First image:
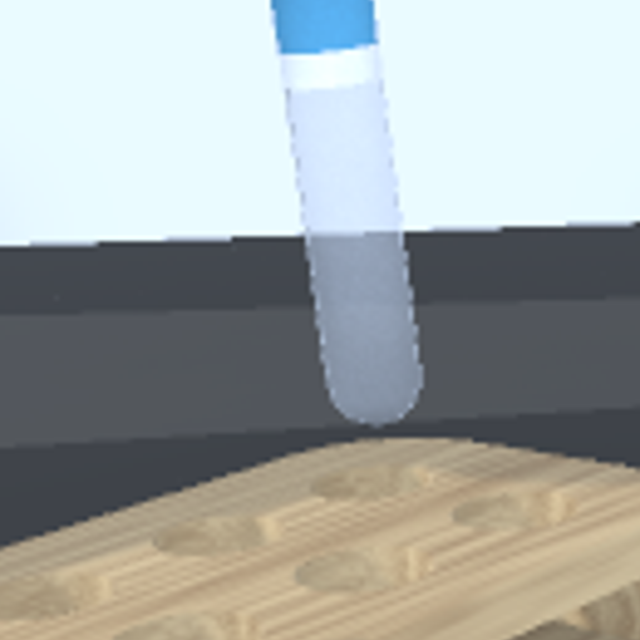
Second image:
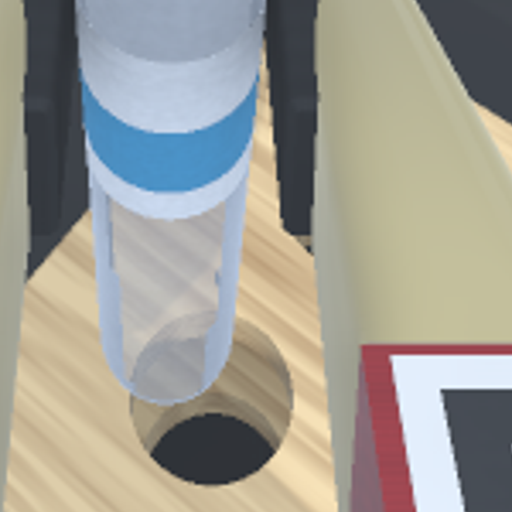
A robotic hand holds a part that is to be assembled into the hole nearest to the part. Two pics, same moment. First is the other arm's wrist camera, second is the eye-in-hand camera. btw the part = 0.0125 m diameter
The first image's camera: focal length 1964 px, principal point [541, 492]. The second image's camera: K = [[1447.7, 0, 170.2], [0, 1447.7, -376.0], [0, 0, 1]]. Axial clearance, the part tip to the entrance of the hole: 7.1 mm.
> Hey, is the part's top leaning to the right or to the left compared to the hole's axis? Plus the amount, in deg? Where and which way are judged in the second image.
Right, 2°
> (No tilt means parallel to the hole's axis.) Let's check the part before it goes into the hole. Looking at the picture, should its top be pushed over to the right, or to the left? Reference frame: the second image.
Left
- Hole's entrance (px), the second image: [211, 394]
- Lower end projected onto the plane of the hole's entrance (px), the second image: [168, 380]
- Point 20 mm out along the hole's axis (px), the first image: [356, 334]
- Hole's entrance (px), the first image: [370, 482]
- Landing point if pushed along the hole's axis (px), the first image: [385, 473]
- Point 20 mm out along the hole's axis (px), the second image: [208, 310]
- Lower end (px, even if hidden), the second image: [166, 352]
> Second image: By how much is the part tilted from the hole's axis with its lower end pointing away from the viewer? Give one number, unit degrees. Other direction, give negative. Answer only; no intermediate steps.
+2
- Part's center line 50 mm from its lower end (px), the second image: [169, 103]
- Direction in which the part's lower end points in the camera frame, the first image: [0.11, 0.94, 0.31]
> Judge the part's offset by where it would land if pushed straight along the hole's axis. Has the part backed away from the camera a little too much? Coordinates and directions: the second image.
Yes
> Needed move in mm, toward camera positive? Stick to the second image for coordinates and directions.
1.5 mm
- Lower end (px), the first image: [380, 422]
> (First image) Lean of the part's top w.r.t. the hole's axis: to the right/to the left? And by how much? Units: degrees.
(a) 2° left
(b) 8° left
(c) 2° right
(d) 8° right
a
